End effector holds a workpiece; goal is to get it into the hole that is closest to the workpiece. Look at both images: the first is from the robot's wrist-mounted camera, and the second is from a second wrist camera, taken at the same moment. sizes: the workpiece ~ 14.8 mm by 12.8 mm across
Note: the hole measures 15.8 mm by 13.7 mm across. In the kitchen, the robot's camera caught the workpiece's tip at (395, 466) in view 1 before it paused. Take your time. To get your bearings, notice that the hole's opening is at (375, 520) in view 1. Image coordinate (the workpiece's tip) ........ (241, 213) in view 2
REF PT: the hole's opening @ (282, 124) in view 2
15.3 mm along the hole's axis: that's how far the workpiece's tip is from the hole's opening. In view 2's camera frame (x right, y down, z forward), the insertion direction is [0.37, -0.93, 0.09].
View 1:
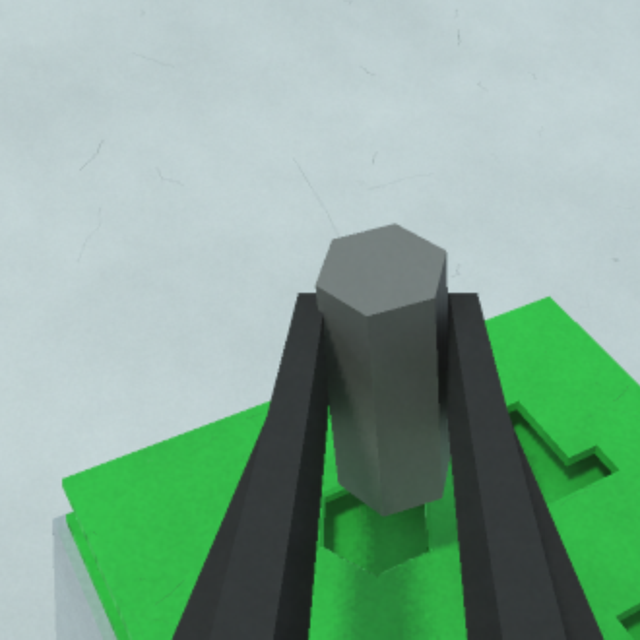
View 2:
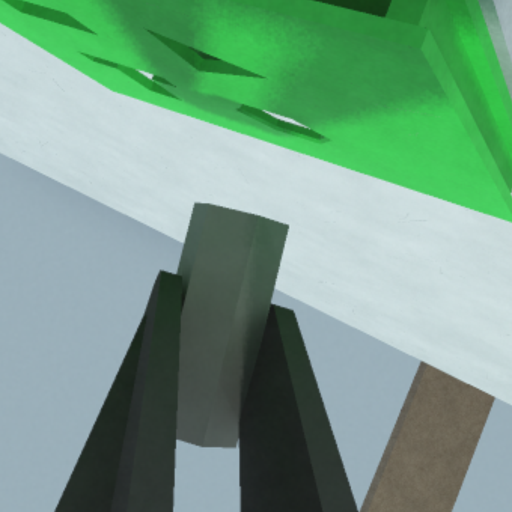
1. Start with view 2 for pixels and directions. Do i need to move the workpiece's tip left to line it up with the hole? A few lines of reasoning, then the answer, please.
Tip at (241, 213), hole at (282, 124)
Gap along the axis ≈ 15.3 mm
Pushed straight in, it lands at (278, 118)
Its miss has a component of 5.7 px left
Scale that way ≈ 6.58 px/mm
Offset = 5.7 / 6.58 = 0.9 mm
Answer: No
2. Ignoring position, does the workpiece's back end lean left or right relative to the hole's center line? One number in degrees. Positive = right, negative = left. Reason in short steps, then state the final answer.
Tip at (241, 213)
30 mm back along its center line: (191, 414)
If it were straight, that would be at (166, 405)
The difference has a component of 26.9 px right
At about 6.9 px/mm, that's 26.9 / 6.9 = 3.9 mm
Its back end leans asin(3.9 / 30) = 7° that way, so its tip points left
Answer: 7
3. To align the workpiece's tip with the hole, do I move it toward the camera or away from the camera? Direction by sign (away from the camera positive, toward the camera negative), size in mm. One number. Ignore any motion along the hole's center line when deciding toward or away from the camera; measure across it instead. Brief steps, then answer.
View 2: tip at (241, 213), hole at (282, 124)
View 1: tip at (395, 466), hole at (375, 520)
Let g be the gap along the axis, d the offset away from view 2's camera, and s the offset to the right in view 2
s ≈ -0.9 mm
In view 2 it looks 14.5 mm out along the axis: 0.99 g + 0.14 d = 14.5
In view 1 it looks 6.6 mm out along the axis: 0.62 g + 0.77 d - 0.17 s = 6.6
Solving: g = 15.2 mm, d = -3.9 mm
Answer: 3.9
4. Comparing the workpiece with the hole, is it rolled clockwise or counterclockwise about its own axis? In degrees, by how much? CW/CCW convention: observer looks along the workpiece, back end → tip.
Clockwise, 13 degrees
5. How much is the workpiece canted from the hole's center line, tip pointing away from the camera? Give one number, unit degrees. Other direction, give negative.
1
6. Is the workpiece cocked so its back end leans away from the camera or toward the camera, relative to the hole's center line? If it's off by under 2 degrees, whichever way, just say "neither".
neither
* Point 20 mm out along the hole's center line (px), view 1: (387, 415)
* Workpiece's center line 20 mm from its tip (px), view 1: (387, 351)
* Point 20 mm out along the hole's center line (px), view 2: (235, 245)
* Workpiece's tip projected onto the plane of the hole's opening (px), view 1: (386, 545)
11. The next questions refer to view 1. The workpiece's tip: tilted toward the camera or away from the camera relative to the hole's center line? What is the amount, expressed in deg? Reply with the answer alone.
Away, 3 degrees
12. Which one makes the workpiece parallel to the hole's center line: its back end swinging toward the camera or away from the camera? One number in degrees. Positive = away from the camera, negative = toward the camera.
3
